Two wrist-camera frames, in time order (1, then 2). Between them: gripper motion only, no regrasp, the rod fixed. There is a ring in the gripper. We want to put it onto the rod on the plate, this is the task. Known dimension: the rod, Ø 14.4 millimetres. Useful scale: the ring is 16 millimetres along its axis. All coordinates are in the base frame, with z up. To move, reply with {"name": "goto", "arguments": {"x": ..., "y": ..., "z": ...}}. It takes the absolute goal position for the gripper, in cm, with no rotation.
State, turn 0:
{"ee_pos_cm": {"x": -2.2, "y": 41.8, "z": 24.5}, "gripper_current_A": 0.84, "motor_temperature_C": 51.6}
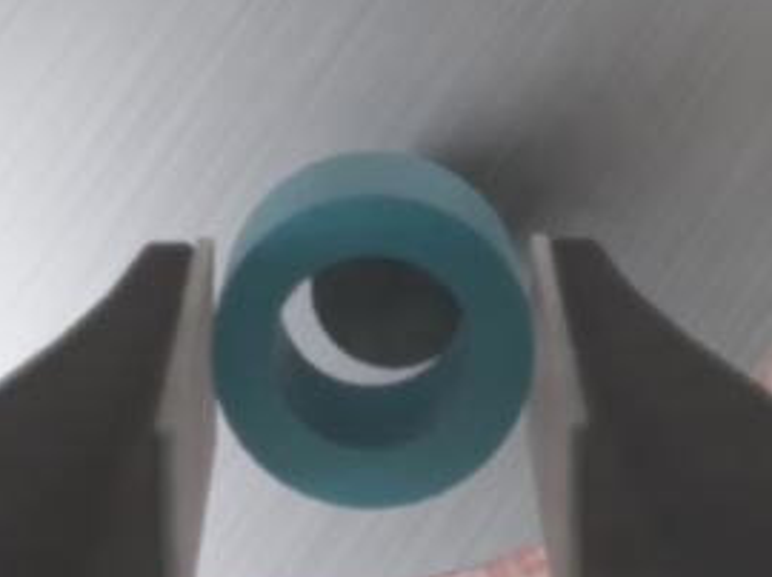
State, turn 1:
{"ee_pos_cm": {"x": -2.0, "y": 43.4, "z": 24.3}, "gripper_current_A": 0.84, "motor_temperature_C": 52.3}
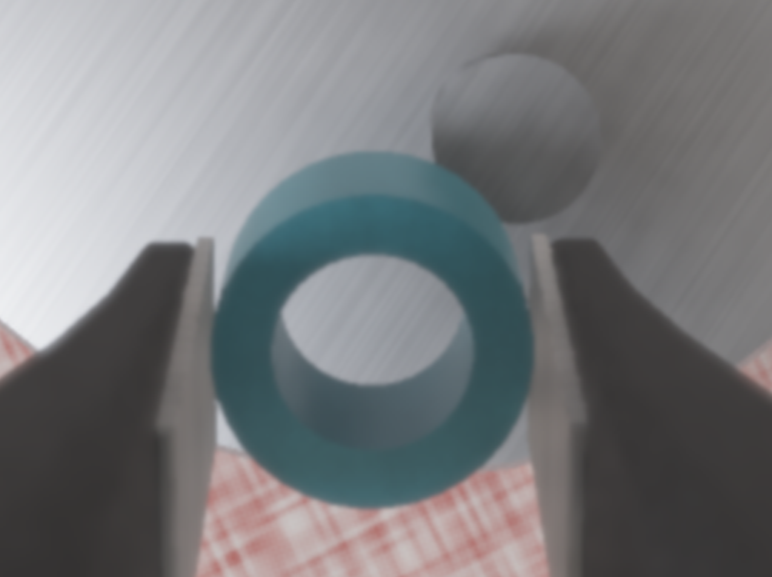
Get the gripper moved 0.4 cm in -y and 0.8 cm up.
{"name": "goto", "arguments": {"x": -2.0, "y": 43.0, "z": 25.1}}
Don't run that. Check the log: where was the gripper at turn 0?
{"x": -2.2, "y": 41.8, "z": 24.5}
